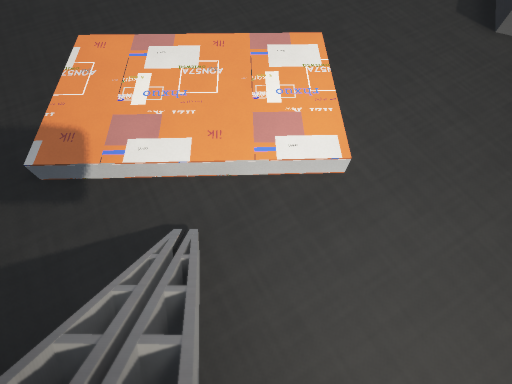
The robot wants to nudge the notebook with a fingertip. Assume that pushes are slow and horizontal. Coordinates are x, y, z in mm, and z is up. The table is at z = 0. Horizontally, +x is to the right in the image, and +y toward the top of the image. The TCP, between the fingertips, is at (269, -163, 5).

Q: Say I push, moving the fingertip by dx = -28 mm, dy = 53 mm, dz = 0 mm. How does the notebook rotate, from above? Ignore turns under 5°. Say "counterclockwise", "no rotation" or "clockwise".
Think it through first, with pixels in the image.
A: The push goes from (186, 241) to (144, 142).
In the image, it goes mostly up.
The center of mass is at (198, 97).
The push's line passes left of the center of mass.
Pushing up, left of the center of mass, turns it clockwise.
Answer: clockwise

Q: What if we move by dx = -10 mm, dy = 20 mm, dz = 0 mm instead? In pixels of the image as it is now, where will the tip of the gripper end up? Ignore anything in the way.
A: (169, 199)

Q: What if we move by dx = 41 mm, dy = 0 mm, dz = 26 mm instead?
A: (290, 217)
